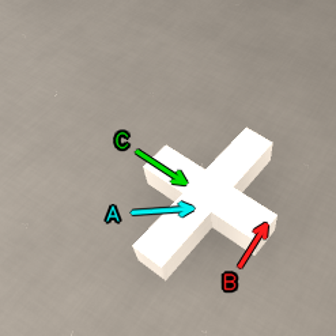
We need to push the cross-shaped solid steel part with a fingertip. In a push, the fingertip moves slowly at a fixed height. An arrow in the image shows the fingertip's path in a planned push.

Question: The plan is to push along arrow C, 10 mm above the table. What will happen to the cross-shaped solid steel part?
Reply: It slides along with almost no turn.
